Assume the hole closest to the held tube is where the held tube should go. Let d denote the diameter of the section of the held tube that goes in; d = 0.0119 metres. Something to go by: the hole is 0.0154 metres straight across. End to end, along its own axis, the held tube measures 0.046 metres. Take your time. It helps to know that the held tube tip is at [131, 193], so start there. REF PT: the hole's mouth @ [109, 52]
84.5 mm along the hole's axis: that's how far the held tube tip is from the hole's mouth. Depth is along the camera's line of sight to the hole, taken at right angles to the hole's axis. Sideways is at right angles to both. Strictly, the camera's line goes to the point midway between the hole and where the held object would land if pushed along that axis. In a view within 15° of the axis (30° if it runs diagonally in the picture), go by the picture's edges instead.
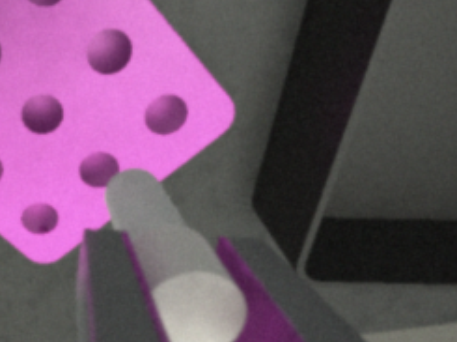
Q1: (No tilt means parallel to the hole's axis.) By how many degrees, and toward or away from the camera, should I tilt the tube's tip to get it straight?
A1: 6.7 degrees, toward the camera.
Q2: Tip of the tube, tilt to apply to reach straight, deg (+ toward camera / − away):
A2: 6.7°
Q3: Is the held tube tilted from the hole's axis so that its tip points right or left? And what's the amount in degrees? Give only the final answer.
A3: 3.7° left
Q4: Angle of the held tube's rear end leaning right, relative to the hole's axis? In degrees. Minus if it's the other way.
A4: 3.7
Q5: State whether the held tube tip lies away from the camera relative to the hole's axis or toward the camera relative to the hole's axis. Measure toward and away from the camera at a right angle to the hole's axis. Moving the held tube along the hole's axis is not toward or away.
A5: Away
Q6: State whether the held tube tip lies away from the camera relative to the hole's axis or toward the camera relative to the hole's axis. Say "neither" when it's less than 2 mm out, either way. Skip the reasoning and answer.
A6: Away
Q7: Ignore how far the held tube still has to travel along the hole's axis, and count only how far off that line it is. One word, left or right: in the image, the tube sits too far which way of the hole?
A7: left
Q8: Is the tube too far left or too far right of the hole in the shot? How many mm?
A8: Left, 7 mm
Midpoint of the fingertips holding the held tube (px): [167, 262]
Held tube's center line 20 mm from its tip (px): [151, 234]
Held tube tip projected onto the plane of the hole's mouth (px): [94, 73]
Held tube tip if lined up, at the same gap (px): [158, 163]
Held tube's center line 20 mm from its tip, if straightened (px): [148, 247]
